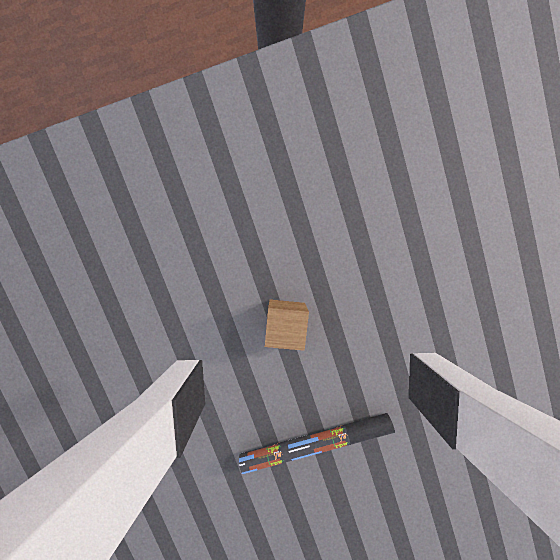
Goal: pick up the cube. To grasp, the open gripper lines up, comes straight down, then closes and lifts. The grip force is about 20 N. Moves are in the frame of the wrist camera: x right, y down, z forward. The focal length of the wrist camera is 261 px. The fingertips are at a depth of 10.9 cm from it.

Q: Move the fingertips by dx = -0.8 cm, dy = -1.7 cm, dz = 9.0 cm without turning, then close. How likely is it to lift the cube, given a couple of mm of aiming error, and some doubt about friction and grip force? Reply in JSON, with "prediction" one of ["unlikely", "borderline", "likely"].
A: {"prediction": "borderline"}

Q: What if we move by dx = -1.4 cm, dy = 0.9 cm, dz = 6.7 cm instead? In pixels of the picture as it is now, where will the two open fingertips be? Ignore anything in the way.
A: (212, 356) and (339, 352)

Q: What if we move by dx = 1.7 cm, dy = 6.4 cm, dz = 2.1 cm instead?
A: (250, 494) and (423, 489)

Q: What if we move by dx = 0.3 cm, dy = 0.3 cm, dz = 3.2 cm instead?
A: (225, 364) and (384, 359)

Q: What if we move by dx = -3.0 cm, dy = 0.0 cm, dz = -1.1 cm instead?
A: (115, 393) and (343, 386)
